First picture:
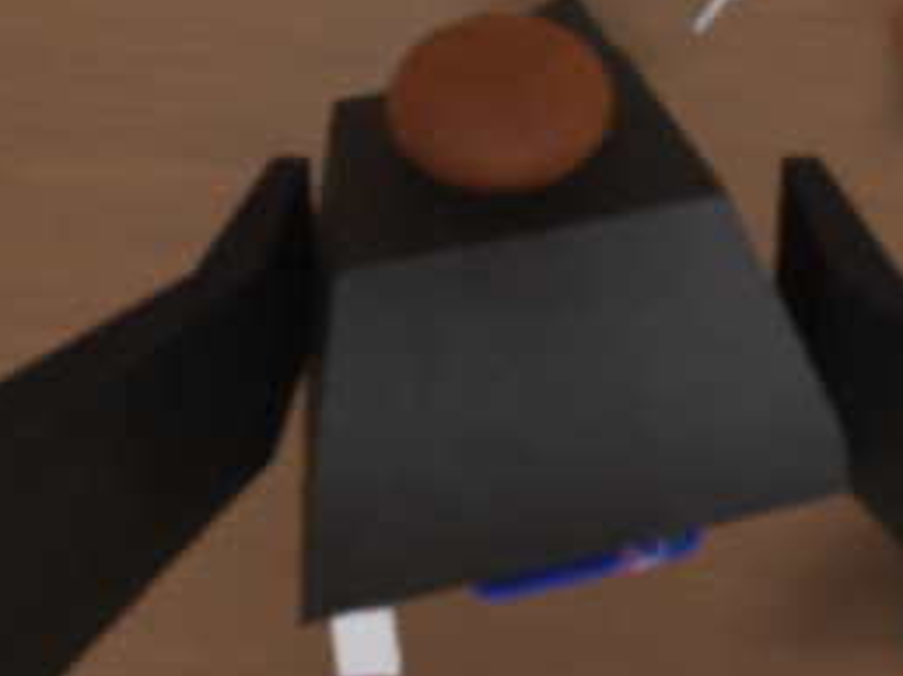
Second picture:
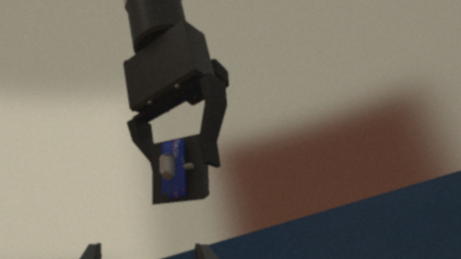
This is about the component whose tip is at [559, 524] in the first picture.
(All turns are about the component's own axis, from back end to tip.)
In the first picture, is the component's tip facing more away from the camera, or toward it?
Away
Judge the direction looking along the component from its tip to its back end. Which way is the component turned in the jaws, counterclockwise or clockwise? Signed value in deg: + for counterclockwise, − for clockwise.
-10.5
